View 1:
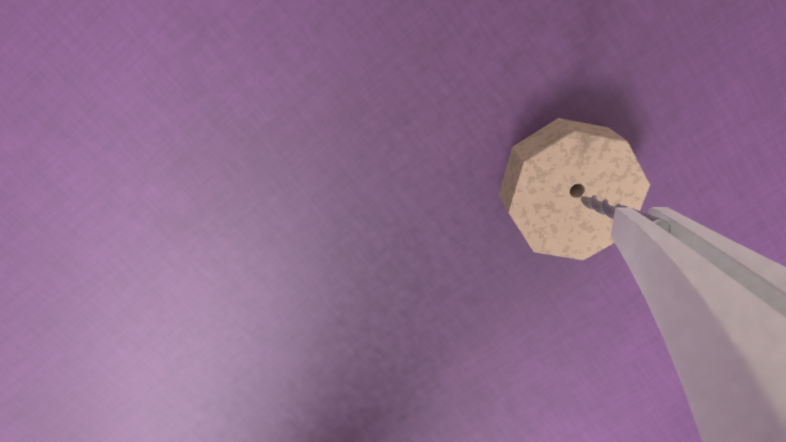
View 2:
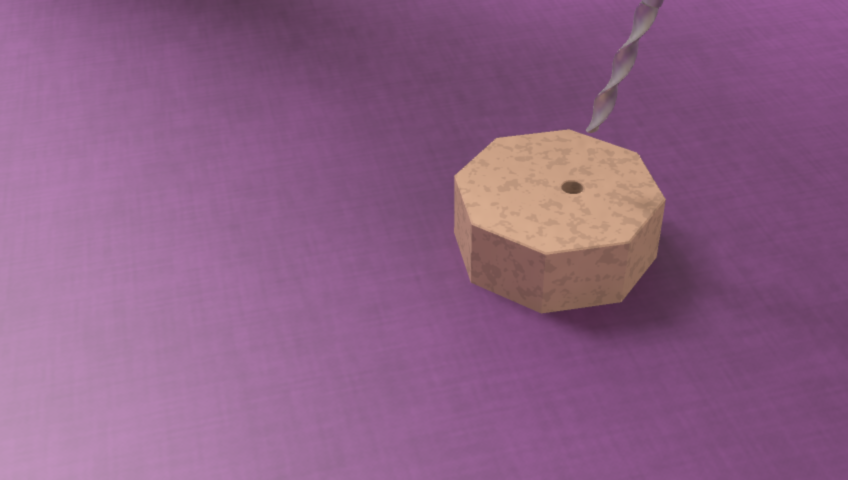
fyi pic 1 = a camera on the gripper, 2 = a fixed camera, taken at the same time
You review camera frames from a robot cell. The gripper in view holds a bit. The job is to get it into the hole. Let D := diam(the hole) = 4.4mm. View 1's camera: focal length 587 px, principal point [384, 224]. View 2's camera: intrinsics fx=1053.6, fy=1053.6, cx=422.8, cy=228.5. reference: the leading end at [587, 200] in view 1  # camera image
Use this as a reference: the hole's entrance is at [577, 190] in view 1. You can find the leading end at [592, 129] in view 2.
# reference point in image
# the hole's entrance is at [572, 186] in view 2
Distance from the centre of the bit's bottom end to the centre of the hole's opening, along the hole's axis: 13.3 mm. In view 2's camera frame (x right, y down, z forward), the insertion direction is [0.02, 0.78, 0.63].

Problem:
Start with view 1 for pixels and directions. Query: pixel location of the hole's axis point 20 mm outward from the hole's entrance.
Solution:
[601, 217]
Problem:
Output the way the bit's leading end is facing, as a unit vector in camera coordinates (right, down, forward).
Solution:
[0.07, -0.15, 0.99]
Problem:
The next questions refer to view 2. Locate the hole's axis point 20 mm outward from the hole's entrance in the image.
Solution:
[580, 101]
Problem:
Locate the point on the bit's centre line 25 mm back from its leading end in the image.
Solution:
[643, 17]
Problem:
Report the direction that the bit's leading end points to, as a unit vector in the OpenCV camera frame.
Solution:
[-0.27, 0.73, 0.63]
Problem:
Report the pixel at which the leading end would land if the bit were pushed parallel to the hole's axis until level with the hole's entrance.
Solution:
[586, 184]
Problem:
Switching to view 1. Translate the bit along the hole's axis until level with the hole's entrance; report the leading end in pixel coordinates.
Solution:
[572, 183]
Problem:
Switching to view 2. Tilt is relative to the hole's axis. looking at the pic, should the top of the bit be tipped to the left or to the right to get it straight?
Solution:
left
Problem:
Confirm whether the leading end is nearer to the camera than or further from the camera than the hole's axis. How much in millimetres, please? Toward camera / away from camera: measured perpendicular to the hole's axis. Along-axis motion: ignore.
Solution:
further, 1.2 mm
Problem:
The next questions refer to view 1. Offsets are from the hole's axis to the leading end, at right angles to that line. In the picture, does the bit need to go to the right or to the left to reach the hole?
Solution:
It needs to go to the right.
